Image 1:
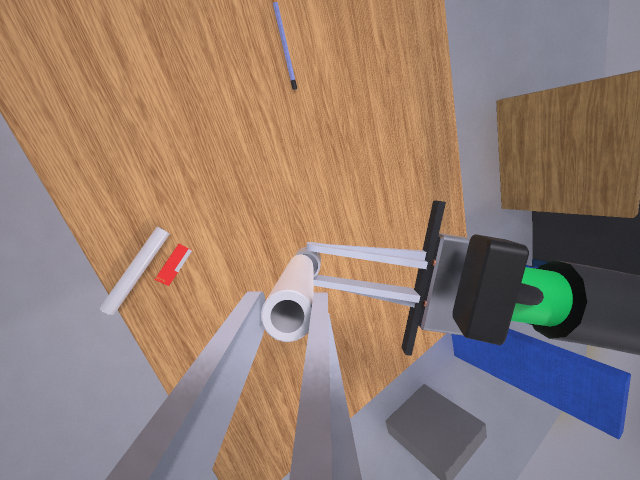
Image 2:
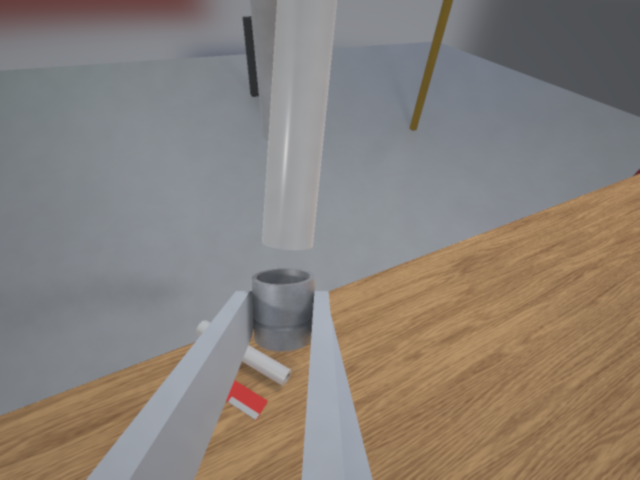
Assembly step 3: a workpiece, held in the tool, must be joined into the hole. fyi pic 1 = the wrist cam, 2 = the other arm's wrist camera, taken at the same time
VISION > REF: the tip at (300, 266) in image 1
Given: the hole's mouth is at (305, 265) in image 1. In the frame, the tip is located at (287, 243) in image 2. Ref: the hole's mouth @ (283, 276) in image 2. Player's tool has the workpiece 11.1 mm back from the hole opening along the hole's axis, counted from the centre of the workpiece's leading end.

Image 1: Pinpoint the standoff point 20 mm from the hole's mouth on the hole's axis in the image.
(303, 272)
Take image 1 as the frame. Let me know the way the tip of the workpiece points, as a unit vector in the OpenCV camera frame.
[-0.03, -0.06, 1.00]
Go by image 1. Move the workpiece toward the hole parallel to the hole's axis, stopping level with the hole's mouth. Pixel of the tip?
(302, 263)
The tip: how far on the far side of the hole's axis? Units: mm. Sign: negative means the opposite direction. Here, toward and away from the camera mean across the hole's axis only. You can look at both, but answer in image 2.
2.9
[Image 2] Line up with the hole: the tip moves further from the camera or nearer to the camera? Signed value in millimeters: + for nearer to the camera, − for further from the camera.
2.9
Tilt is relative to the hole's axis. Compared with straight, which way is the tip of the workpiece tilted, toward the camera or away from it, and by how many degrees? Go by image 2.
Away from the camera, 3°
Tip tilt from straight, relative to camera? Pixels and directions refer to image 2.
3° away from the camera.
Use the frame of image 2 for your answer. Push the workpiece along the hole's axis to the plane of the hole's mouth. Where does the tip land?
(288, 273)
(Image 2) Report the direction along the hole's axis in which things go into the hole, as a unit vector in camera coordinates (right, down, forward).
[0.00, 0.98, 0.18]
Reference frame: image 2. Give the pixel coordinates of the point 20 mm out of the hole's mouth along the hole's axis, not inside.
(282, 220)
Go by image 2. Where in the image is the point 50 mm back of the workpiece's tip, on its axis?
(299, 94)
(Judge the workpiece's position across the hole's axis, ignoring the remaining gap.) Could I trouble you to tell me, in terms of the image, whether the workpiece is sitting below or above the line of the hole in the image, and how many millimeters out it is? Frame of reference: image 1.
Above, 1.8 mm
